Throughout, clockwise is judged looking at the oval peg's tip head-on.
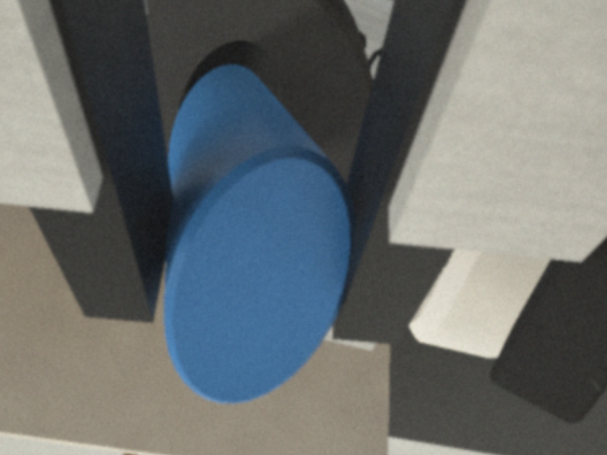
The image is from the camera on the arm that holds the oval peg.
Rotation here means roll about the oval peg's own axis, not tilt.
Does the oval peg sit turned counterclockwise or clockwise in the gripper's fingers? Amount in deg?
13 degrees counterclockwise
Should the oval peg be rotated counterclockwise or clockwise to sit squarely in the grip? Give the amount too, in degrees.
13 degrees clockwise
